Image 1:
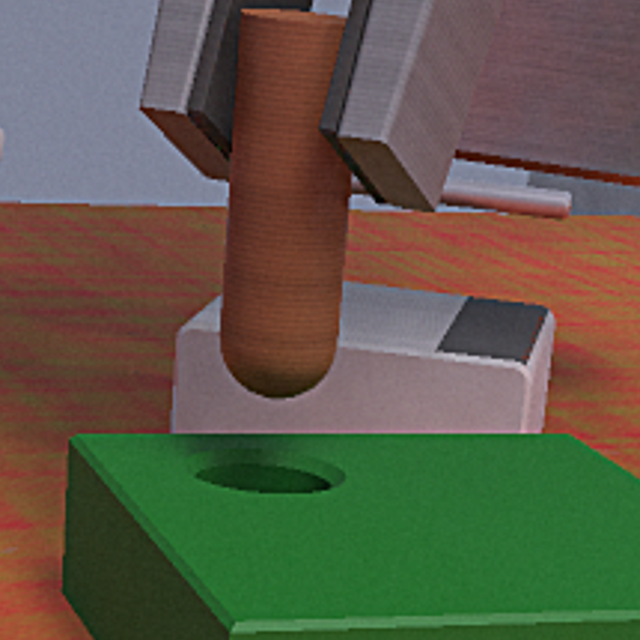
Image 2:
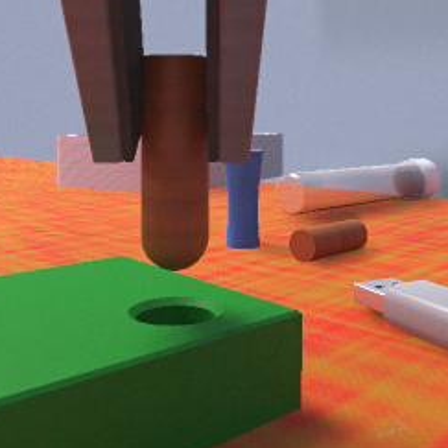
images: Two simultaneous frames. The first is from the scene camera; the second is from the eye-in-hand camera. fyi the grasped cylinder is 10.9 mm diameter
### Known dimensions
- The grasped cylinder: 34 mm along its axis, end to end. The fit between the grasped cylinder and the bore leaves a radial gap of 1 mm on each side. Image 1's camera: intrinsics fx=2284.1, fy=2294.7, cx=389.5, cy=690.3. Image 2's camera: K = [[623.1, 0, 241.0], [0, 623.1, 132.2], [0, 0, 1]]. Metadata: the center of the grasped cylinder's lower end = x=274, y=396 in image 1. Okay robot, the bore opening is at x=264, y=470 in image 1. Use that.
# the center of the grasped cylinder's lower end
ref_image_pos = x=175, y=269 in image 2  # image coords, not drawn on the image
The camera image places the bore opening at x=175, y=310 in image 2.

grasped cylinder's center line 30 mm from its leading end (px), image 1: x=299, y=60
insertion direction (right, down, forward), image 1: [-0.09, 0.93, 0.35]
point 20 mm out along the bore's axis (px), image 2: x=175, y=186
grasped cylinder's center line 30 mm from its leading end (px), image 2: x=175, y=81
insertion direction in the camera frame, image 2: [0.00, 1.00, 0.02]
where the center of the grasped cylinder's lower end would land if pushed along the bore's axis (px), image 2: x=175, y=311
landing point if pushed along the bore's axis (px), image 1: x=268, y=468
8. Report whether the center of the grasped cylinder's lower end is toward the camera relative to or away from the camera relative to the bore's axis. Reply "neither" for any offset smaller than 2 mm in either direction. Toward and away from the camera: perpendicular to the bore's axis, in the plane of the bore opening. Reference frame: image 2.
neither
